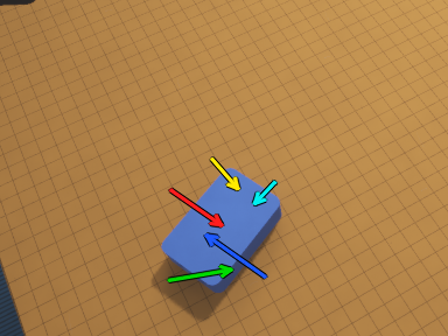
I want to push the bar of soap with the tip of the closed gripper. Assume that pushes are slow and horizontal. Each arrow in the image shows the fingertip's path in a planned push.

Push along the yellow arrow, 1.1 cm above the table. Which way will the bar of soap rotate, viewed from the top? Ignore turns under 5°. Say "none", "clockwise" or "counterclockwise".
clockwise
